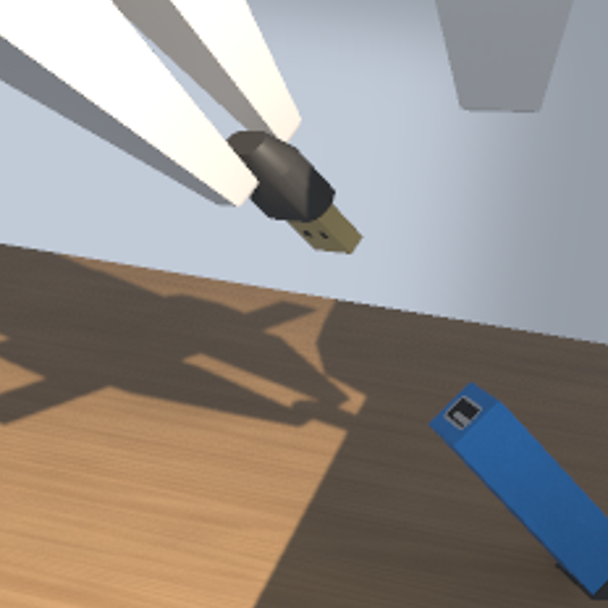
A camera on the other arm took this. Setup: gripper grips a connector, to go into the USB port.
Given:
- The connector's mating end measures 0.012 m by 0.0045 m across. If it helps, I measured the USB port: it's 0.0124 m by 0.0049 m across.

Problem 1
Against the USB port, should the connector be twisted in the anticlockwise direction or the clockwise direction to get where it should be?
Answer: clockwise
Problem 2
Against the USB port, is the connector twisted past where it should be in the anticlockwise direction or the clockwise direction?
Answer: anticlockwise
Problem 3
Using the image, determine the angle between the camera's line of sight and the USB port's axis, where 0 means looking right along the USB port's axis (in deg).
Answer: 69.8 degrees
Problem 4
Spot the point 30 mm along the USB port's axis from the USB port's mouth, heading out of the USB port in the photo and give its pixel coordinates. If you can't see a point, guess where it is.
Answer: [363, 306]
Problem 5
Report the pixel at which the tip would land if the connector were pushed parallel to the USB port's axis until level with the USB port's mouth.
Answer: [476, 392]
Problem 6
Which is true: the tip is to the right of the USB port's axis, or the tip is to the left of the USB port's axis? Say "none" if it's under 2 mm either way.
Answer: Right
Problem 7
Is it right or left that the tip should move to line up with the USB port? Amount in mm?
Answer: Left, 5 mm
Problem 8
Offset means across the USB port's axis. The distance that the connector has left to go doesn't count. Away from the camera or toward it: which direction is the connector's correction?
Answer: Toward the camera.
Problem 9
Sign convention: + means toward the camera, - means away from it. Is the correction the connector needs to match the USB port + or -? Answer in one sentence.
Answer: The correction is +.
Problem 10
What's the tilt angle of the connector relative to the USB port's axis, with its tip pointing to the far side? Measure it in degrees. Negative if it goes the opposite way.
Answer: 18.9
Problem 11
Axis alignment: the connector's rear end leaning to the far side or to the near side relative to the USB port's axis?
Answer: Near side
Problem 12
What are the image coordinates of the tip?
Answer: [338, 243]
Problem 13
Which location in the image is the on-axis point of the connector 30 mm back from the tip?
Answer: [243, 142]
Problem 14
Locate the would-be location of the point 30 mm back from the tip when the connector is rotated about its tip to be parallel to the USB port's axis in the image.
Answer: [234, 131]
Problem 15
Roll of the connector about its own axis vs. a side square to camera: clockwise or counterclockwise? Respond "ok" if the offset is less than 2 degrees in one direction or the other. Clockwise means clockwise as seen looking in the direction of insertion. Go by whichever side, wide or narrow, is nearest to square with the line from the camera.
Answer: Counterclockwise
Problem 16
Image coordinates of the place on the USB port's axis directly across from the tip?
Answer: [323, 262]
